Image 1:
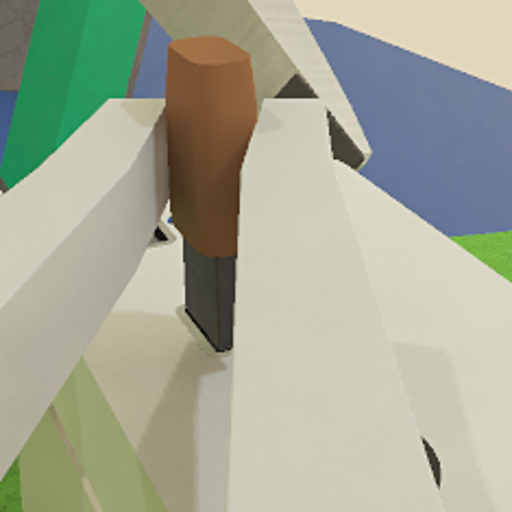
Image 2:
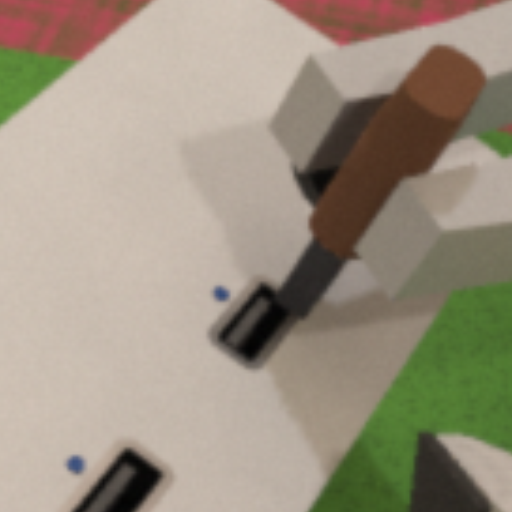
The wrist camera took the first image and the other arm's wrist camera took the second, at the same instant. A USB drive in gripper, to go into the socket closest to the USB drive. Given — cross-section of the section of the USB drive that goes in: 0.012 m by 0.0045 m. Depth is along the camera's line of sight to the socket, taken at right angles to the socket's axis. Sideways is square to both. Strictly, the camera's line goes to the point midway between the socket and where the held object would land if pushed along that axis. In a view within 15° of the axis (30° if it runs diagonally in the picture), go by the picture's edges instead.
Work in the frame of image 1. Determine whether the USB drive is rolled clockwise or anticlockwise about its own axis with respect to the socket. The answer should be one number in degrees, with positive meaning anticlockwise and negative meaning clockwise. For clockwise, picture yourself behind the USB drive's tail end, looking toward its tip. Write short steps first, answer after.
Across its tip, its midline runs from (201, 328) to (236, 320)
Matched to the socket, that would run from (201, 328) to (236, 320)
So it's rolled about 0°
Final answer: 0

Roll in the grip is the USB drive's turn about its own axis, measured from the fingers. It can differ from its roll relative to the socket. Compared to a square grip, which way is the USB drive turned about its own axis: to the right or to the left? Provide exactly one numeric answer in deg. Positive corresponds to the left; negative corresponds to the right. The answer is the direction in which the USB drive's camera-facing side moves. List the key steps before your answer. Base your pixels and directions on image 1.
Across its tip, its midline runs from (201, 328) to (236, 320)
Square in the fingers, that would run from (200, 324) to (237, 324)
So it's rolled about 29° to the right
Final answer: -29

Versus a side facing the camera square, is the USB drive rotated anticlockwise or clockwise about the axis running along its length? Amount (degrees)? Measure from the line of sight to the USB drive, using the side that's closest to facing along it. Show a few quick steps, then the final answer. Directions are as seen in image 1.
Across its tip, its midline runs from (201, 328) to (236, 320)
Square to the camera, that would run from (200, 325) to (237, 323)
So it's rolled about 20° anticlockwise
Final answer: anticlockwise, 20°

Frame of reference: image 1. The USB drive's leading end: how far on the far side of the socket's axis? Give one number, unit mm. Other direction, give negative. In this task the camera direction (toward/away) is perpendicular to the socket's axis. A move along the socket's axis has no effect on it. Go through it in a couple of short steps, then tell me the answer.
Image 1: tip at (218, 324), socket at (218, 325)
Image 2: tip at (308, 284), socket at (257, 321)
Let g be the gap along the axis, d the offset away from image 1's camera, and s the offset to the right in image 1
s ≈ 0.0 mm
In image 1 it looks 0.2 mm out along the axis: 0.88 g + 0.48 d = 0.2
In image 2 it looks 7.1 mm out along the axis: 0.72 g - 0.63 d + 0.28 s = 7.1
Solving: g = 3.9 mm, d = -6.8 mm
Final answer: -6.8
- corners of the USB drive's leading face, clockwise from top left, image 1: (184, 307), (218, 299), (254, 342), (219, 351)
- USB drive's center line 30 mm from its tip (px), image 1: (210, 88)
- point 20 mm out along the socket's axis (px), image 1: (214, 179)
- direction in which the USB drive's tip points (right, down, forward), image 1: [0.00, 0.97, 0.24]
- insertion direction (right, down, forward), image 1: [-0.01, 0.97, 0.24]
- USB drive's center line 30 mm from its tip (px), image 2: (425, 111)
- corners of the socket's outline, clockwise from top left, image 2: (262, 280), (297, 305), (251, 364), (215, 337)
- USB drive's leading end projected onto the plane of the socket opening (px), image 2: (295, 304)
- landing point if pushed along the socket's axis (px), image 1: (219, 353)

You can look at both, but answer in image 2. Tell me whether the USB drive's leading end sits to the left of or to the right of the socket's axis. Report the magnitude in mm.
right, 2.7 mm

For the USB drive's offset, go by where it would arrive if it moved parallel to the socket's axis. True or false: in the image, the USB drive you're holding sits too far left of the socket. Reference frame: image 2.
False

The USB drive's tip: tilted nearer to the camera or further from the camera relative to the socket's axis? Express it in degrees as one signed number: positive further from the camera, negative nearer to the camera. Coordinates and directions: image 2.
0
